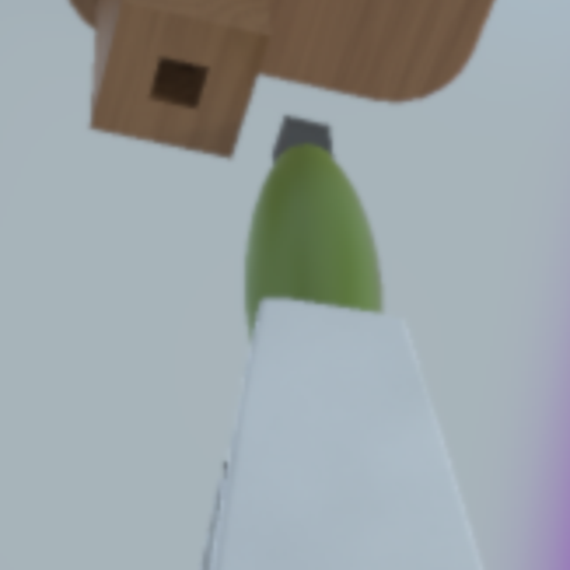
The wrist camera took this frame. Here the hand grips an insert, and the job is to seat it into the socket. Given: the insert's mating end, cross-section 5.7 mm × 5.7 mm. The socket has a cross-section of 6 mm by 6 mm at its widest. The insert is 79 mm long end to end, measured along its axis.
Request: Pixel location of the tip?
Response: (300, 139)

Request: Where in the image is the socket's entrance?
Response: (178, 83)

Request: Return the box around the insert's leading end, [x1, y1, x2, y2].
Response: [271, 113, 329, 163]

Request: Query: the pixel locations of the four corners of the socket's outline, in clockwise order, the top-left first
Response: (160, 56), (209, 67), (197, 109), (148, 98)

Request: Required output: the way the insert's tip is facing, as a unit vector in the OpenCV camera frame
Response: [-0.05, -0.61, 0.79]

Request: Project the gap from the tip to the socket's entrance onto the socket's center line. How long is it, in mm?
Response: 0.8 mm

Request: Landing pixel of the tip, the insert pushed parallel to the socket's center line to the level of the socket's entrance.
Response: (300, 135)

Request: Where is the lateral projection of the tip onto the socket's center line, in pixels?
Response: (178, 86)

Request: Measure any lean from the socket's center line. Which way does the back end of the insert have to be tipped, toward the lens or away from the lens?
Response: Away from the lens

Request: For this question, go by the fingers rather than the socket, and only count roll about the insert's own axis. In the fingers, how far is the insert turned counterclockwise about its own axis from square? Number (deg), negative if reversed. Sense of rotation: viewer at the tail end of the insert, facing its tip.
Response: -4.5

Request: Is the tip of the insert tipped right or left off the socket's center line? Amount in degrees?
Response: 1.1° right

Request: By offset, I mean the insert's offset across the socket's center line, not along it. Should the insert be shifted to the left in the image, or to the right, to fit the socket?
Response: It should be shifted to the left.

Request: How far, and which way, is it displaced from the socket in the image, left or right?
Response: 14.2 mm right

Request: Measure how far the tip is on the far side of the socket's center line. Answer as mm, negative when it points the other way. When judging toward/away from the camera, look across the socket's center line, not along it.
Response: 8.3

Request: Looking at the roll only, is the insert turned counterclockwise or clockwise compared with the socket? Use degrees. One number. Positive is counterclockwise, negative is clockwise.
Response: 0.2
